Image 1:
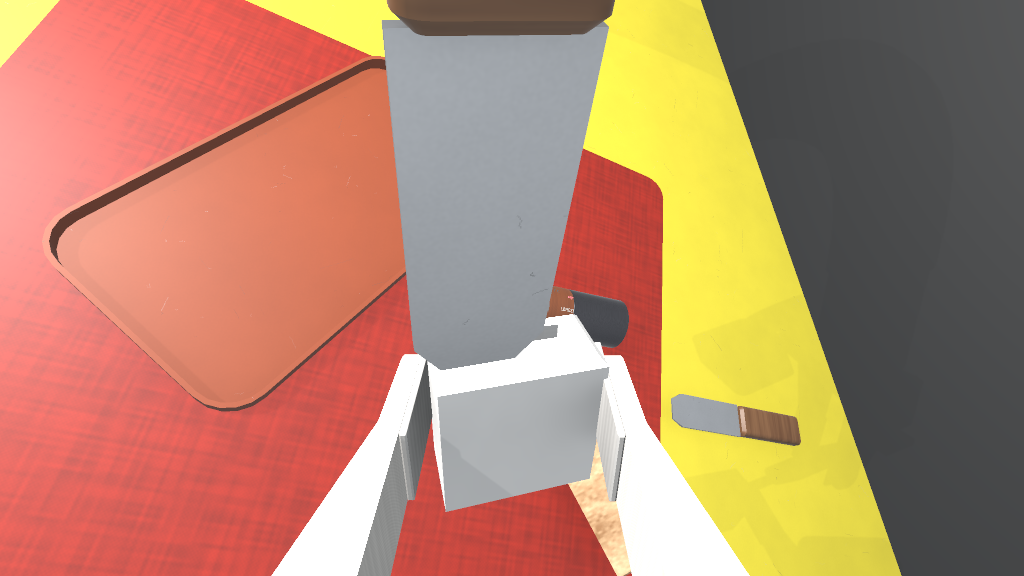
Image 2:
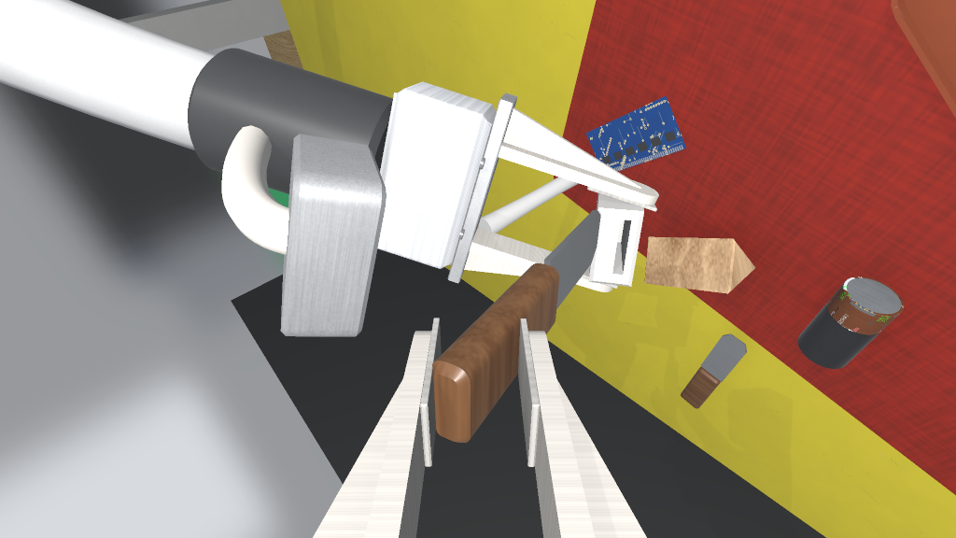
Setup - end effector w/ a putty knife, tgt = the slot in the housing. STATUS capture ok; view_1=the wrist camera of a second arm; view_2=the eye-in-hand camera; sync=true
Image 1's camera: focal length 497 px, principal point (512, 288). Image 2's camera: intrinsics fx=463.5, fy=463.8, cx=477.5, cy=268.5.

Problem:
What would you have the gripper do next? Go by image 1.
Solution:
Tilt the putty knife's rear end 3 degrees to the left and 14 degrees further from the camera, pivoting on its leading end. Move the putty knife 6 mm to the right and 13 mm further from the camera. Then slide it straight in.
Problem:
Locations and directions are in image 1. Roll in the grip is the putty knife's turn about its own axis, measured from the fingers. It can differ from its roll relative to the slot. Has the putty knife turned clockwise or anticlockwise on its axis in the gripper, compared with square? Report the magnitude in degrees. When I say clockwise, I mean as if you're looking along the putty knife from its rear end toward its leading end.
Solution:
0 degrees
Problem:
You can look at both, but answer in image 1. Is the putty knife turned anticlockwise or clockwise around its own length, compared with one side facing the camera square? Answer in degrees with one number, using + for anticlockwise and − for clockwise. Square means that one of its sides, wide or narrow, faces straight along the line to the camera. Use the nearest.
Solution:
15
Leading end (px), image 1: (477, 362)
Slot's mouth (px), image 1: (505, 338)
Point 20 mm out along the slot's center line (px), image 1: (508, 257)
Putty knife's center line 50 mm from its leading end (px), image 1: (493, 116)
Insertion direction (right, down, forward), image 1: [-0.03, 0.84, 0.54]
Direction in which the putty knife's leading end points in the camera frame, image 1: [-0.09, 0.68, 0.73]
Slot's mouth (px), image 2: (621, 247)
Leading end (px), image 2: (597, 231)
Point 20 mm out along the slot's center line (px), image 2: (622, 268)
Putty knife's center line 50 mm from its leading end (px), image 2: (555, 280)
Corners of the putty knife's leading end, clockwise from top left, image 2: (598, 214), (600, 215), (596, 246), (594, 246)
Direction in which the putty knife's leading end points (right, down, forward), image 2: [0.48, -0.39, 0.78]
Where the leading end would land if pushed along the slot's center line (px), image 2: (597, 227)
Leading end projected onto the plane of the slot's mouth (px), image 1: (478, 379)
